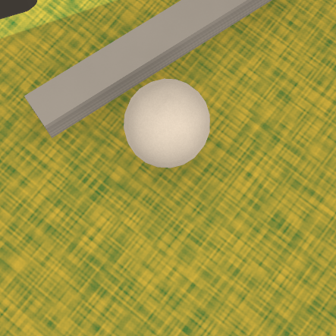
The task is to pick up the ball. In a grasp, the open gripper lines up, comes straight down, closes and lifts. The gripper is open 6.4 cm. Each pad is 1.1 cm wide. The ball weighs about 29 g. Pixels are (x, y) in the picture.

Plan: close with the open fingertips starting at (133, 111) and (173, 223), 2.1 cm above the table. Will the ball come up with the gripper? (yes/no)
no
